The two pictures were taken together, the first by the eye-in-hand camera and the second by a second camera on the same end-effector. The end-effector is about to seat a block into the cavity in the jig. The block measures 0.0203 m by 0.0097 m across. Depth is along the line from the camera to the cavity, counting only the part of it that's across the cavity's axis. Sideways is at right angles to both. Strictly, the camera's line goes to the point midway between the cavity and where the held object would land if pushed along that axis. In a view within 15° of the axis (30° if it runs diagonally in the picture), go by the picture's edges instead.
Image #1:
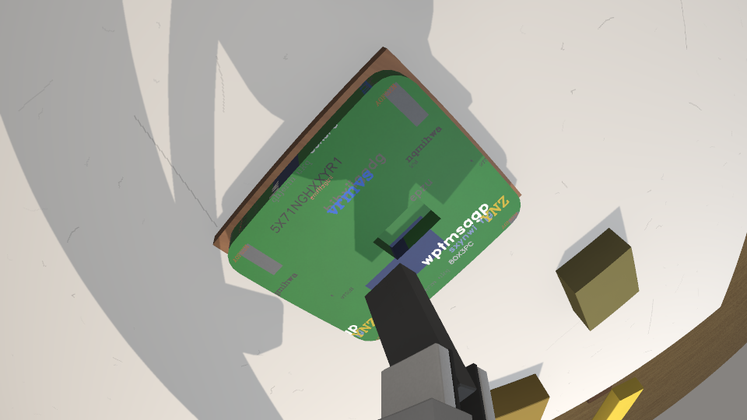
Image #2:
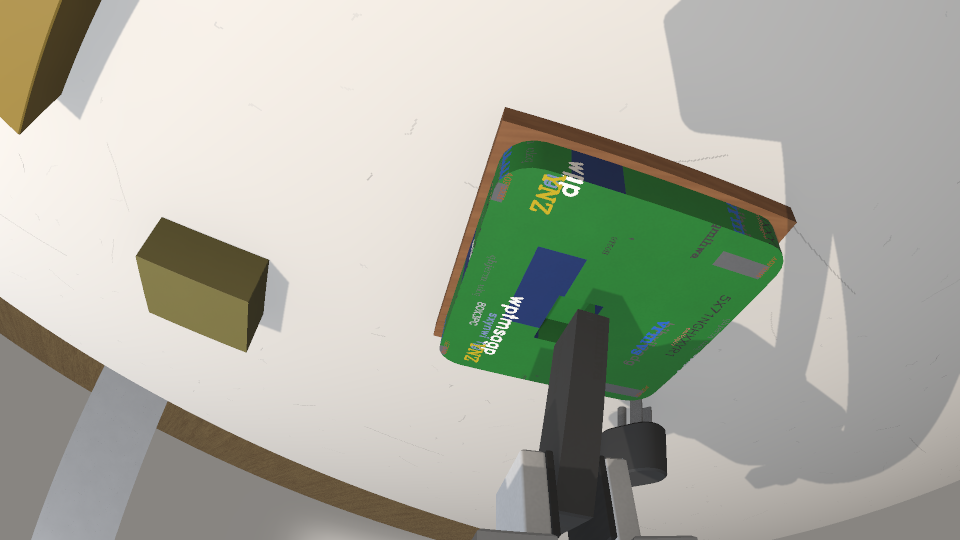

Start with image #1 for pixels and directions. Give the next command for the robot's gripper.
Tilt the block's rear end 3.7 degrees towards the camera, pivoting on its tip. Shift the block 15.6 mm right and 9.2 mm towards the camera. Then slide it straight in.
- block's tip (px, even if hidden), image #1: [389, 283]
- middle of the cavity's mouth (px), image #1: [407, 230]
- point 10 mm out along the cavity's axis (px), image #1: [414, 243]
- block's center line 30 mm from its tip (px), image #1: [414, 339]
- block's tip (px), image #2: [580, 331]
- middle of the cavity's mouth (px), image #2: [567, 323]
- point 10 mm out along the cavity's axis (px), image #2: [566, 347]
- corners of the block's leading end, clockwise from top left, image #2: [579, 309], [606, 317], [582, 351], [556, 343]
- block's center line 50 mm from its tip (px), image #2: [562, 493]
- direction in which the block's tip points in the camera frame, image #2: [0.19, -0.73, 0.66]
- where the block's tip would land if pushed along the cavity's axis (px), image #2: [581, 290]
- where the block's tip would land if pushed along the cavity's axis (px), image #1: [380, 261]
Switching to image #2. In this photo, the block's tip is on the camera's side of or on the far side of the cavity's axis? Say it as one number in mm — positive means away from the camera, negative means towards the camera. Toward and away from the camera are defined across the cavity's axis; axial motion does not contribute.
-17.5
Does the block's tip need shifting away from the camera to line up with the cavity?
yes
